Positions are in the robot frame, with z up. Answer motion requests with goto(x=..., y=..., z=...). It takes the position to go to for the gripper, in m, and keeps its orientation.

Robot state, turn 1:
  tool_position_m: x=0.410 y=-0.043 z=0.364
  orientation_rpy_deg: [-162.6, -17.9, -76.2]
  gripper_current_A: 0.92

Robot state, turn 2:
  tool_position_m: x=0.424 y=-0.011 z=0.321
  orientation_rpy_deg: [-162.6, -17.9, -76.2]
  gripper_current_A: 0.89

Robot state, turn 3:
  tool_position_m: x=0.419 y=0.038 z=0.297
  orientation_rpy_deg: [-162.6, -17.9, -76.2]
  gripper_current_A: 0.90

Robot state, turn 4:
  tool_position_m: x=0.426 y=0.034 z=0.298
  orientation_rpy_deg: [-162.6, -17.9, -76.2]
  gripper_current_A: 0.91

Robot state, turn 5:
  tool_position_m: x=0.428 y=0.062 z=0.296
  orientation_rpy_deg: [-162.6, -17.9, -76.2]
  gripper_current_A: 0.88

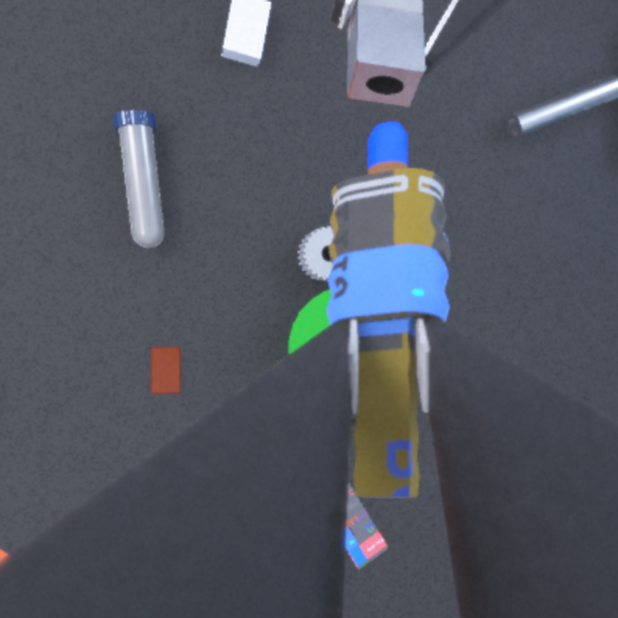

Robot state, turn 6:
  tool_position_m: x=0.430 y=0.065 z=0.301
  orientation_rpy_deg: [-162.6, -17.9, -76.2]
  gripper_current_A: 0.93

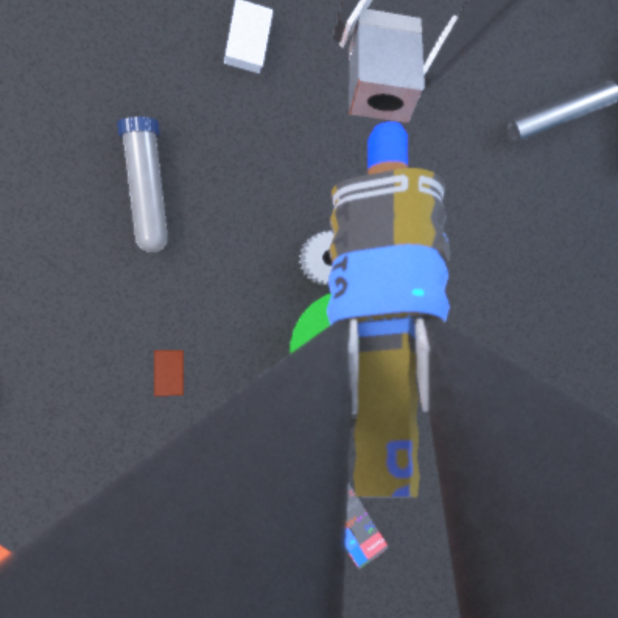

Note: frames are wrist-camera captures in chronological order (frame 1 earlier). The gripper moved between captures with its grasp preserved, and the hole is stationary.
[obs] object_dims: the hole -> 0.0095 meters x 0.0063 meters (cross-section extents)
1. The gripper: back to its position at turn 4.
goto(x=0.426, y=0.034, z=0.298)
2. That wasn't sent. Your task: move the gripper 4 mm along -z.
goto(x=0.430, y=0.065, z=0.297)
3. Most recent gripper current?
0.93 A
